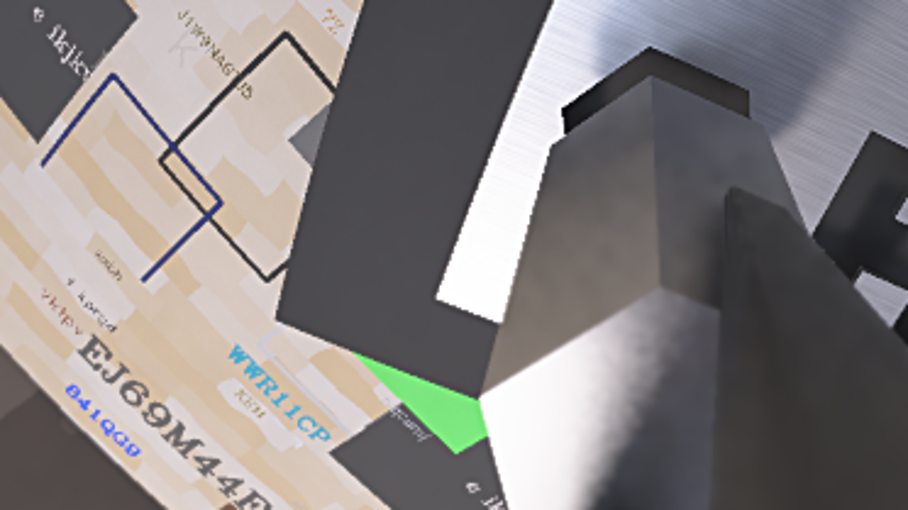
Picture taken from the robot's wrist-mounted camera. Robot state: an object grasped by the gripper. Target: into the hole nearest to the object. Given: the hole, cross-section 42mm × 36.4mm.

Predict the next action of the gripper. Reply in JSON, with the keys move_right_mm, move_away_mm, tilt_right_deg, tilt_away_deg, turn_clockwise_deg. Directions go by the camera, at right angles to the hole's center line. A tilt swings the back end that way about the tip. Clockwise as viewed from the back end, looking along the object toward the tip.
{"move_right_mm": 0.1, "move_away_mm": 0.0, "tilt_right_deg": 0, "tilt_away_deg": 0, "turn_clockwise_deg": 0}
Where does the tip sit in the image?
[662, 191]
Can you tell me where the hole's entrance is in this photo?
[660, 150]
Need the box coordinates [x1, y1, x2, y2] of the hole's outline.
[562, 51, 754, 241]
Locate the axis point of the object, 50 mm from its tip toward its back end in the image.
[672, 353]
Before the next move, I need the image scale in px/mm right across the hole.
5.1
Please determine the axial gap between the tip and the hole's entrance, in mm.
20.8 mm
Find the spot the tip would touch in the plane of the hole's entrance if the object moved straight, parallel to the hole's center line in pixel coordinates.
[659, 150]
